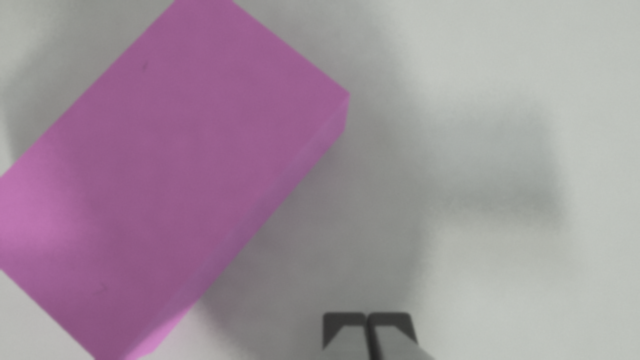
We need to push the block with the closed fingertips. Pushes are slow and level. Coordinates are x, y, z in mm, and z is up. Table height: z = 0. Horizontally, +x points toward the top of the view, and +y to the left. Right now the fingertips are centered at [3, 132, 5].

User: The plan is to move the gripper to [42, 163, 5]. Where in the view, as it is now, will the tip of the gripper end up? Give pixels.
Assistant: [231, 158]

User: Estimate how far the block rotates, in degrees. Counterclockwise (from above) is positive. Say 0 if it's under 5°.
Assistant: 18
